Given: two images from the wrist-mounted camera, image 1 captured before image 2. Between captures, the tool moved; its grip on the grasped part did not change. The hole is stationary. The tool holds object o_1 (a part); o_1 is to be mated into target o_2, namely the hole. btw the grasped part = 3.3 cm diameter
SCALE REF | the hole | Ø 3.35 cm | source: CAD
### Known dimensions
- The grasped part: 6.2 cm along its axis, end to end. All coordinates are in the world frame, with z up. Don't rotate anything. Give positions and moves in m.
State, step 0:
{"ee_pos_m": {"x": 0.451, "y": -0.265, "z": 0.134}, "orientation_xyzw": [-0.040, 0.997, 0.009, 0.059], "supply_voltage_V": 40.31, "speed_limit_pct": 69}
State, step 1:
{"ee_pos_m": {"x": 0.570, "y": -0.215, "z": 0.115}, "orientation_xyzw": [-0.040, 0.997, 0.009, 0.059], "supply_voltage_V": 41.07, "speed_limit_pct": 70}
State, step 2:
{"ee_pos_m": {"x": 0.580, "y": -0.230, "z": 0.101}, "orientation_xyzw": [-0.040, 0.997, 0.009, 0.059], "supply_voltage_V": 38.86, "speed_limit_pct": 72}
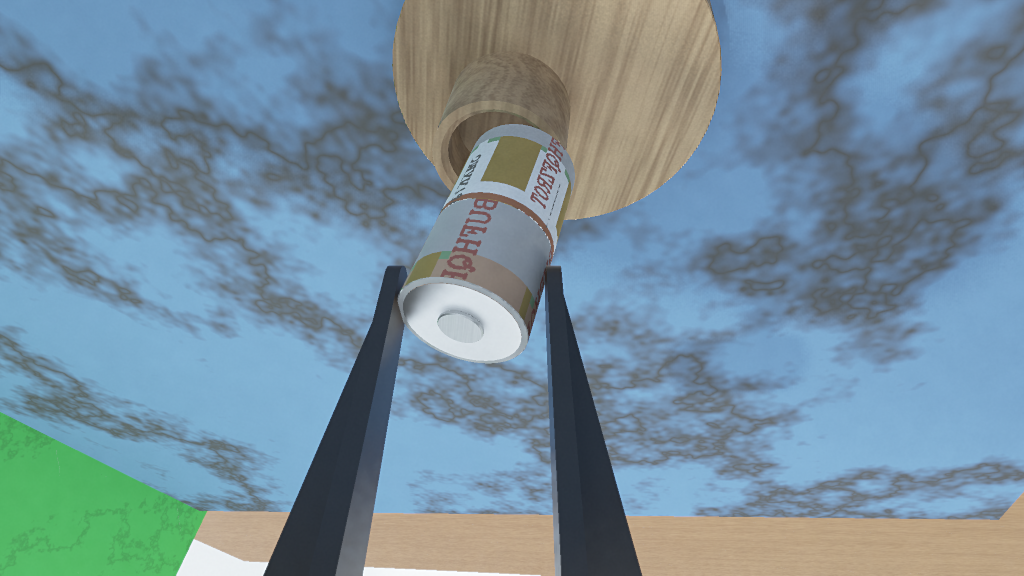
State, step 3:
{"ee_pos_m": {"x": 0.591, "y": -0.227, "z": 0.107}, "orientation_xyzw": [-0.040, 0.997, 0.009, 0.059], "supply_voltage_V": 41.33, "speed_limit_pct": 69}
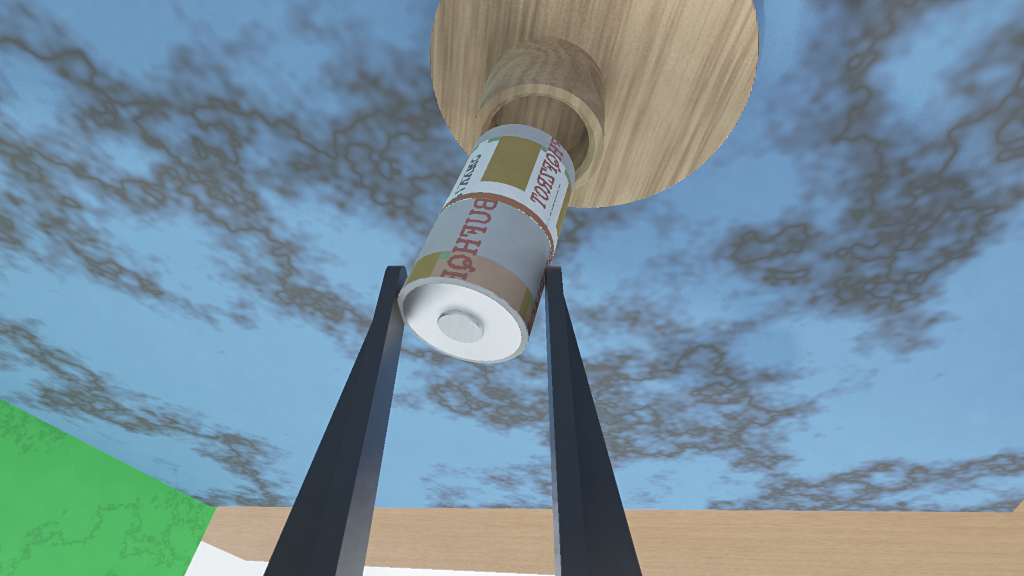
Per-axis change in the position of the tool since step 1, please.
{"x": 0.021, "y": -0.012, "z": -0.008}
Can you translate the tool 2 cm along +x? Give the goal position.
{"x": 0.611, "y": -0.227, "z": 0.107}
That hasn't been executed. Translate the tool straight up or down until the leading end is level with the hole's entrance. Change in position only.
{"x": 0.000, "y": 0.000, "z": -0.014}
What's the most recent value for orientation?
[-0.040, 0.997, 0.009, 0.059]
